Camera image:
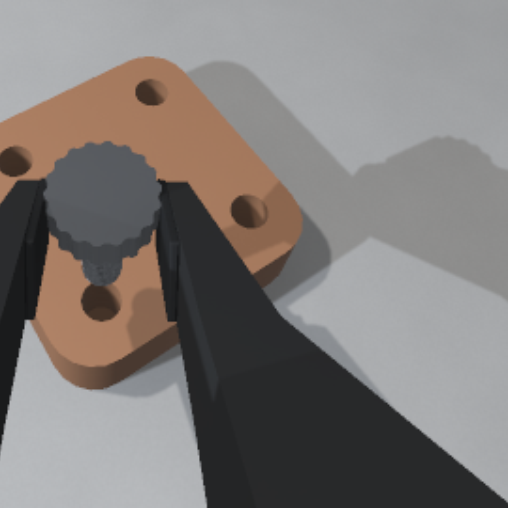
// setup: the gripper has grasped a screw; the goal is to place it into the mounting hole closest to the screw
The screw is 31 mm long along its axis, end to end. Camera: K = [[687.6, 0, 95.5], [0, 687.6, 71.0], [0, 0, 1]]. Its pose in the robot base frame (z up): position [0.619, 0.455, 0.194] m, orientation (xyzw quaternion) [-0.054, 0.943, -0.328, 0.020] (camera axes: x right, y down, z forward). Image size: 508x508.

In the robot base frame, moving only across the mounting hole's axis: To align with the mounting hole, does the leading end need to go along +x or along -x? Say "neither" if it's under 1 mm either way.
neither

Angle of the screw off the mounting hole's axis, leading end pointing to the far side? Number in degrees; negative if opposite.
0
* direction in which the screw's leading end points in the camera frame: [0.00, 0.62, 0.78]
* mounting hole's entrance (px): (101,300)
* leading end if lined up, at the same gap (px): (101,267)

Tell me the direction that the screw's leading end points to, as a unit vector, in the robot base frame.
[0.00, 0.00, -1.00]

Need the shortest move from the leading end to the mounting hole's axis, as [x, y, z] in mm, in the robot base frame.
[0.0, 0.0, 0.0]
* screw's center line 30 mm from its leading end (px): (102,193)
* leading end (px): (101,267)
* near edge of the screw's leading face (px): (101,286)
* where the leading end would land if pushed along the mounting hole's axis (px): (101,300)
